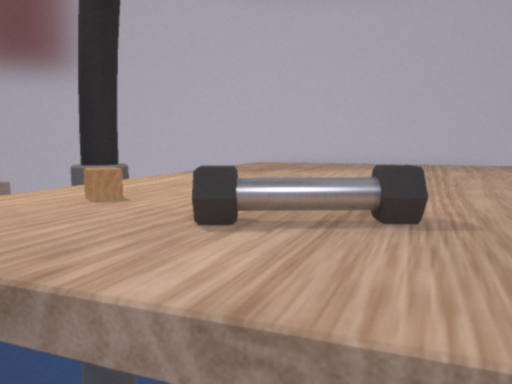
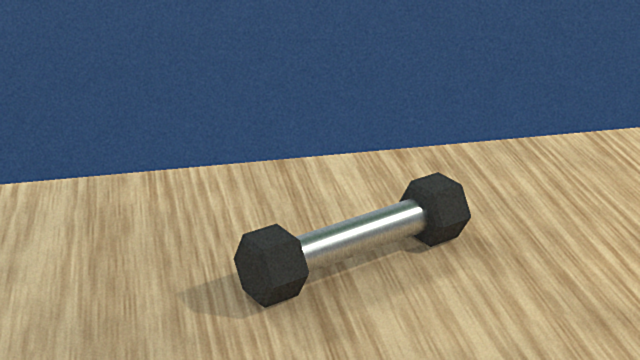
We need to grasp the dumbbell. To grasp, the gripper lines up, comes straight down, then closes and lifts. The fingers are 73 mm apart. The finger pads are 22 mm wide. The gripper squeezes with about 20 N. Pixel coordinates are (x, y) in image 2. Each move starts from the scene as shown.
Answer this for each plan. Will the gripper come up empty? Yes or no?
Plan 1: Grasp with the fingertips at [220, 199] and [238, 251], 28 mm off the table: Yes
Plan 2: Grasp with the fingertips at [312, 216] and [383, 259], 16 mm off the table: No
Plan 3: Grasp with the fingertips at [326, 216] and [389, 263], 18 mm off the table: No
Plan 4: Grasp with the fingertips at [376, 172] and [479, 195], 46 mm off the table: Yes
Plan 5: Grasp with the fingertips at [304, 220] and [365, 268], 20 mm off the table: No
